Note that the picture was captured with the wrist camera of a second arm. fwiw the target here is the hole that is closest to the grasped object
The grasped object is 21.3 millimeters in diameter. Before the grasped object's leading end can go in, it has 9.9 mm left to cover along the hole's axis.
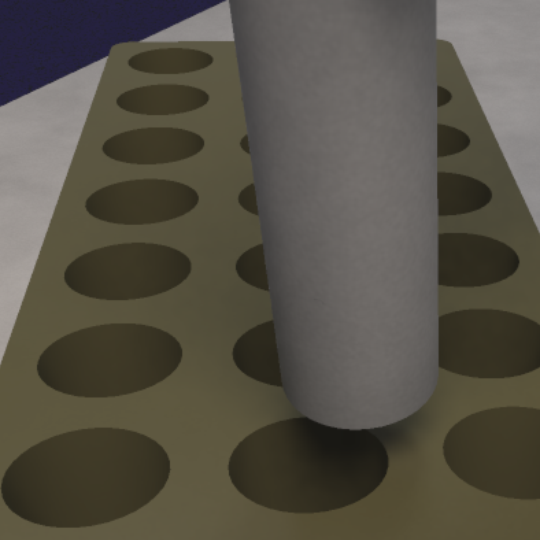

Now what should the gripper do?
Tilt the grasped object's tail end 3 deg to the right and 11 deg away from the viewer, pivoting on its tip. Move the grasped object 7.4 mm to the left and 5.1 mm toward the viewer. Then guide it straight in.
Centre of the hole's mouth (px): x=308, y=462
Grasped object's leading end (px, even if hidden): x=360, y=380
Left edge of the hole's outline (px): x=228, y=464
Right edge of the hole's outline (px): x=388, y=459
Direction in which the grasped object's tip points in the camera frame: [0.00, 0.71, 0.70]
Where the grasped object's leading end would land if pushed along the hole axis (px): x=361, y=438
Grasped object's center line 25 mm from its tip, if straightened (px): x=358, y=211
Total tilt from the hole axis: 11 deg
